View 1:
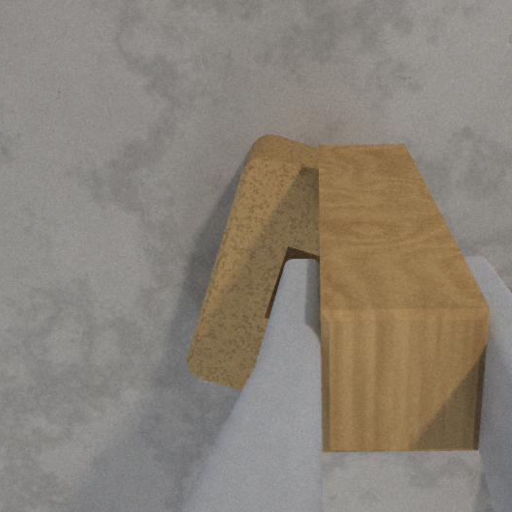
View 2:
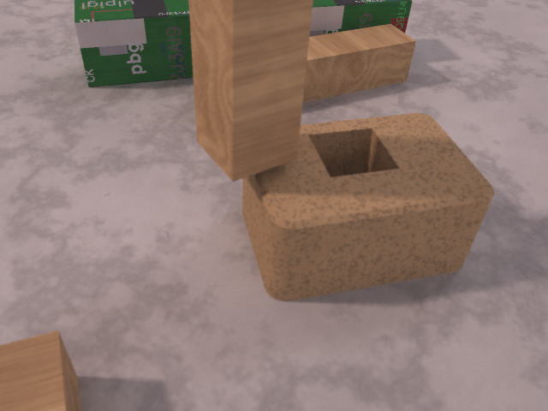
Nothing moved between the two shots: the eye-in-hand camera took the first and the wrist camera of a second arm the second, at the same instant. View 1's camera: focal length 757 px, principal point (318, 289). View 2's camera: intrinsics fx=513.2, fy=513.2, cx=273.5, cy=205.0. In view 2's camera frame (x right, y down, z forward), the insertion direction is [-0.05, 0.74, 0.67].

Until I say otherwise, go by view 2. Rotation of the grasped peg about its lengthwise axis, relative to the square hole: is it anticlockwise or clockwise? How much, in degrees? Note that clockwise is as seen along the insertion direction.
anticlockwise, 19°
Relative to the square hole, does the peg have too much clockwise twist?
No.
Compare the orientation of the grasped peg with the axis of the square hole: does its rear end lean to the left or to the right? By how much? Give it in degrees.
0°
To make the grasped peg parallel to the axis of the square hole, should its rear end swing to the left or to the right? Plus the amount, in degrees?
0°
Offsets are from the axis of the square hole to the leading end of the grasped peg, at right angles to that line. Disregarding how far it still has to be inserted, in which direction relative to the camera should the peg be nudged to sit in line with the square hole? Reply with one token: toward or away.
away
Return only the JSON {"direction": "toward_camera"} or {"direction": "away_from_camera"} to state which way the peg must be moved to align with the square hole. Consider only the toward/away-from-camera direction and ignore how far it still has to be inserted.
{"direction": "away_from_camera"}
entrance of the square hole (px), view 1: (314, 294)
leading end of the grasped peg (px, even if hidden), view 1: (361, 185)
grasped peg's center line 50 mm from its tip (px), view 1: (373, 243)
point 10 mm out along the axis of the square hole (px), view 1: (314, 307)
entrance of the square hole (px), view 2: (352, 151)
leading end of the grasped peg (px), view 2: (246, 153)
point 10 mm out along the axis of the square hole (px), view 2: (357, 126)
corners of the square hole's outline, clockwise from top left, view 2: (308, 134), (371, 128), (399, 168), (330, 177)
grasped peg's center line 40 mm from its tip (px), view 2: (248, 35)
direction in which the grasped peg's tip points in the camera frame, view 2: [-0.05, 0.74, 0.67]
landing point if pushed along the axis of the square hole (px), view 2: (246, 160)
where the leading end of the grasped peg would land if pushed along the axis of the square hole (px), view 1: (360, 182)
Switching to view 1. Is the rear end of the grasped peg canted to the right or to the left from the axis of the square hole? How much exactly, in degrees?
0°
